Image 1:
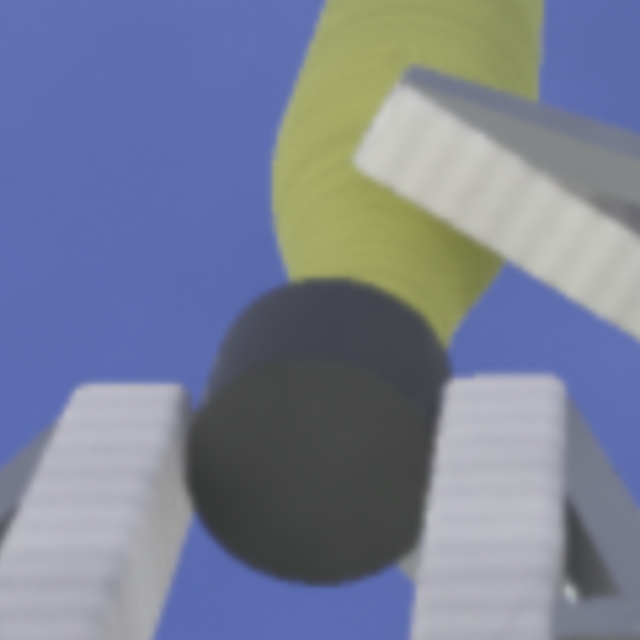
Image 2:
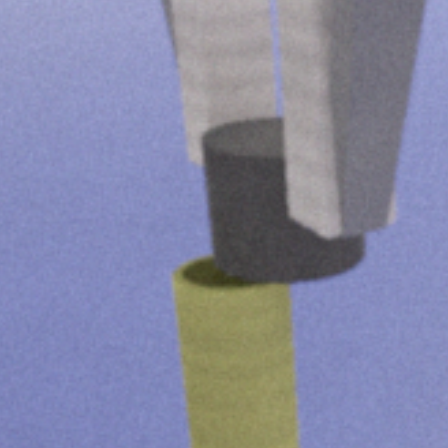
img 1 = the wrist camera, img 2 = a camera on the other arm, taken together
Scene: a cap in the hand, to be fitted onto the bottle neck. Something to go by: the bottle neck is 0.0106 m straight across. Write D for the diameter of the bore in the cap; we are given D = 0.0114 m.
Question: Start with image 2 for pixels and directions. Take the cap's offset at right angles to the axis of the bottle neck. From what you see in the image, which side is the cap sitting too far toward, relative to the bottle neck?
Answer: The right
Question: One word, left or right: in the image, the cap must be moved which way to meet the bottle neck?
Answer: left
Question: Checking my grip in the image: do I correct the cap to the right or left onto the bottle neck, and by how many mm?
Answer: Left, 5 mm
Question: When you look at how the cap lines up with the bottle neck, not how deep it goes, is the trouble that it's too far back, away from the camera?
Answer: Yes
